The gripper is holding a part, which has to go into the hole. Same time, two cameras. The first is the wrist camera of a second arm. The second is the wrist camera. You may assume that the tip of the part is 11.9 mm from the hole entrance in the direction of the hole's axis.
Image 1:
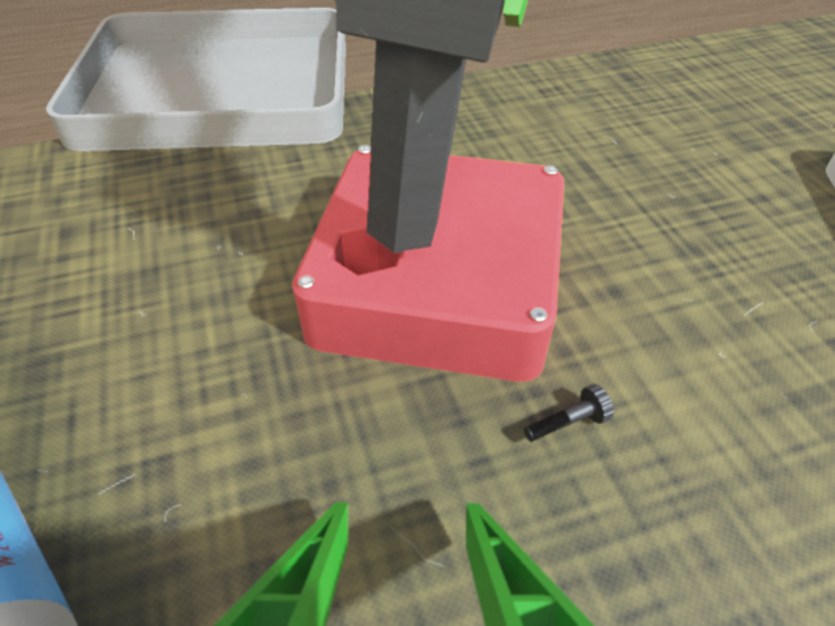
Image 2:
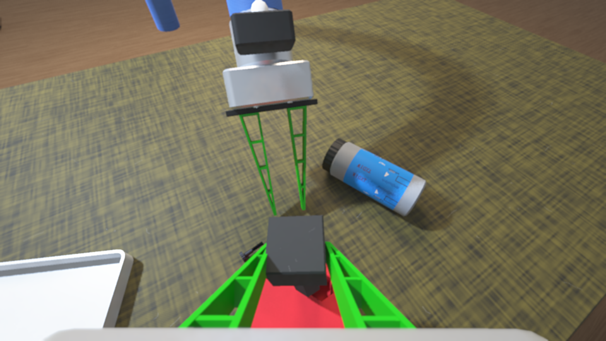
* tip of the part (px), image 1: [402, 227]
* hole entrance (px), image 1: [367, 247]
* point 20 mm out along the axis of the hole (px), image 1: [363, 200]
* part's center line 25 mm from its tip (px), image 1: [410, 162]
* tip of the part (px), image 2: [307, 282]
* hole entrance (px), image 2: [320, 285]
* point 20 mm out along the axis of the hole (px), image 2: [322, 281]
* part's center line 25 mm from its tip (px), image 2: [305, 274]
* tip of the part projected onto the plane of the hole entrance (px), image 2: [307, 284]
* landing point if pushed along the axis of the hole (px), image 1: [403, 254]

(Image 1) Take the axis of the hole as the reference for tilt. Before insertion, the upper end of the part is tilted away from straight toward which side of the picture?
Right

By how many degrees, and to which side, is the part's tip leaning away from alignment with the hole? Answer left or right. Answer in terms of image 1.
6 degrees, left

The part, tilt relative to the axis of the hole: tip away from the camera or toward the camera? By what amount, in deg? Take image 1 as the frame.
3° away

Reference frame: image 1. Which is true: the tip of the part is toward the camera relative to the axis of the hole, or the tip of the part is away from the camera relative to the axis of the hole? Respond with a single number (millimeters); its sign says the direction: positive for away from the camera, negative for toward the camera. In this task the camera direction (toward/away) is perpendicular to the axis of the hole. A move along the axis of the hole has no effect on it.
-4.2
